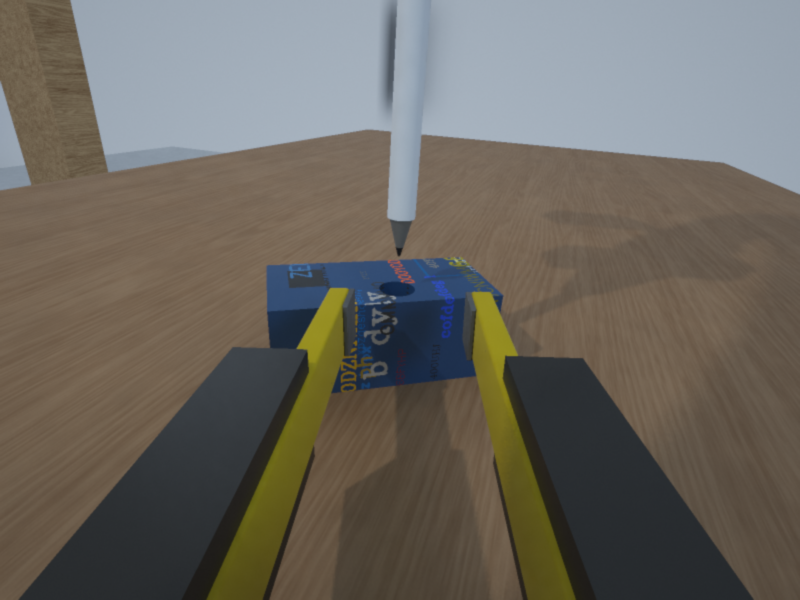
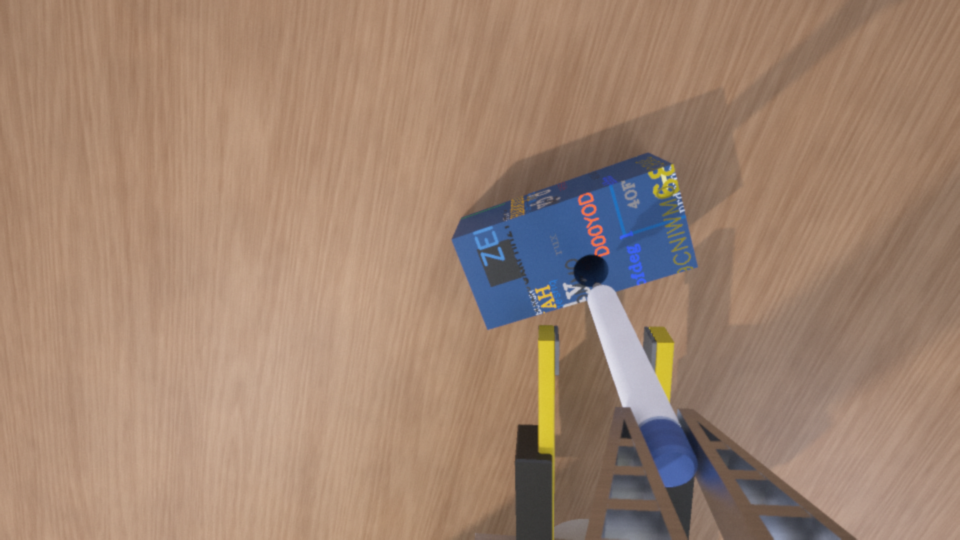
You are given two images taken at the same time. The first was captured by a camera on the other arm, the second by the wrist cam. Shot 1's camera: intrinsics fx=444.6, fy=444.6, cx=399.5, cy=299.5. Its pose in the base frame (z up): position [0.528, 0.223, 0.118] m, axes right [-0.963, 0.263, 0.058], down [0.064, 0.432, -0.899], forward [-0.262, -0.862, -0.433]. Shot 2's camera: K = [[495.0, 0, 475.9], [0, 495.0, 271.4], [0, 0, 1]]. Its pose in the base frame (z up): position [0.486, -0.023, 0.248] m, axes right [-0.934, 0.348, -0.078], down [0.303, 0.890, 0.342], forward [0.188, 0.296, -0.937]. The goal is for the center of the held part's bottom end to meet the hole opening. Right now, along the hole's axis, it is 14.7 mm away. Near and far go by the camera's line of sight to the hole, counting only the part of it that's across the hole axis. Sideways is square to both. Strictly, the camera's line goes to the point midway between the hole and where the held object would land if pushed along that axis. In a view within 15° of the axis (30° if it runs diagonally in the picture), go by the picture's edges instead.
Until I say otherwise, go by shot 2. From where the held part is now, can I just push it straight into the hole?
Yes. It's lined up and straight, so push it straight in.
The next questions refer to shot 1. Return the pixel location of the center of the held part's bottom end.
(398, 256)
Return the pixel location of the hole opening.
(397, 288)
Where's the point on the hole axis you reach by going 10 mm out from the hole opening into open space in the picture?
(398, 266)
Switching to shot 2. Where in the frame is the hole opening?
(590, 270)
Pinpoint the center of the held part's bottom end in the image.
(595, 283)
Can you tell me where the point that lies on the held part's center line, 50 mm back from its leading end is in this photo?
(619, 340)
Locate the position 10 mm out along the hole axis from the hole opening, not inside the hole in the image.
(594, 279)
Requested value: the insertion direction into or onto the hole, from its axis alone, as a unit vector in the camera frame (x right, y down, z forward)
[0.08, -0.34, 0.94]
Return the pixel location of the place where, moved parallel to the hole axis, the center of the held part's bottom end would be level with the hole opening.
(590, 270)
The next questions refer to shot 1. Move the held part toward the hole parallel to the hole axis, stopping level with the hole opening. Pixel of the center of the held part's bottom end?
(396, 288)
